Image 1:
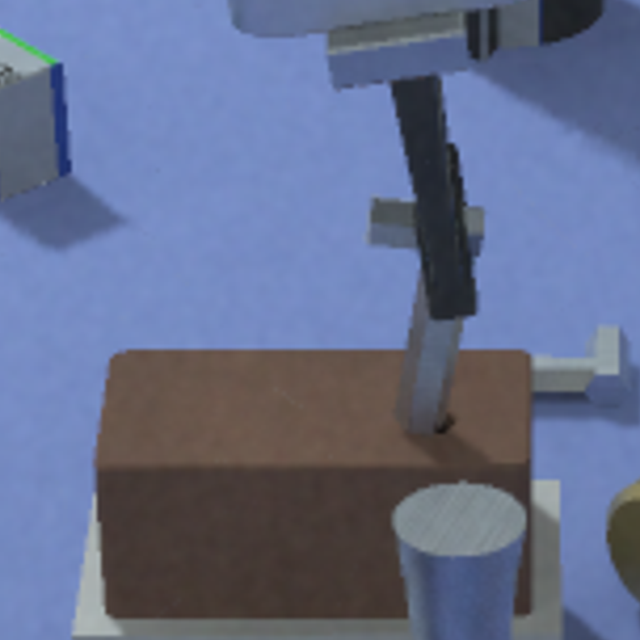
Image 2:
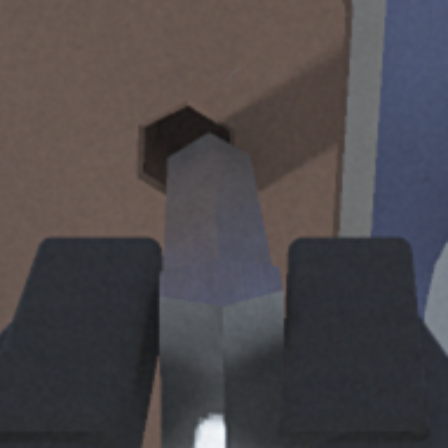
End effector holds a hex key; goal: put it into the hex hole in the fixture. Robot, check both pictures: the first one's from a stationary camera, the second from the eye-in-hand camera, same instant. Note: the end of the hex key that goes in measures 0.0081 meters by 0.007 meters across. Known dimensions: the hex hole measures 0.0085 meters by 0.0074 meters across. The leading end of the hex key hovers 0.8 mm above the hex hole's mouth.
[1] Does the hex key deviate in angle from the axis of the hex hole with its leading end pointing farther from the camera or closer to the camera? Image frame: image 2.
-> Farther
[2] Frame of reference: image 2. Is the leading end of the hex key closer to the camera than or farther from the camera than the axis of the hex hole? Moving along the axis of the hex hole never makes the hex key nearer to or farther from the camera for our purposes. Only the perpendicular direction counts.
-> Farther
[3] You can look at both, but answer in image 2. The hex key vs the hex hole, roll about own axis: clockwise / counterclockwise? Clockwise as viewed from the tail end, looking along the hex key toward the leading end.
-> Counterclockwise
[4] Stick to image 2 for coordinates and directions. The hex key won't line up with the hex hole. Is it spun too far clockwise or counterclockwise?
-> It's spun 3° too far counterclockwise.
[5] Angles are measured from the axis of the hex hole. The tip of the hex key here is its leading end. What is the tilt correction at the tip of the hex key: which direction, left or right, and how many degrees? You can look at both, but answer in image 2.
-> Right, 4°
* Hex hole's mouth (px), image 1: (430, 418)
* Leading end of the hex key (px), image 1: (418, 422)
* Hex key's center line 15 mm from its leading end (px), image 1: (432, 346)
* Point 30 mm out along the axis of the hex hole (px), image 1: (426, 251)
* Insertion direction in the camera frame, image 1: [0.02, 0.82, 0.57]
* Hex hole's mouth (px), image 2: (185, 154)
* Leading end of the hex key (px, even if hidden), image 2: (209, 178)
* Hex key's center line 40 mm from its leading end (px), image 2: (222, 369)
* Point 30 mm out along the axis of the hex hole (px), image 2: (135, 344)
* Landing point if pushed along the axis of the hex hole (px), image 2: (210, 174)
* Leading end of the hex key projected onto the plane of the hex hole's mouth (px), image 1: (418, 426)
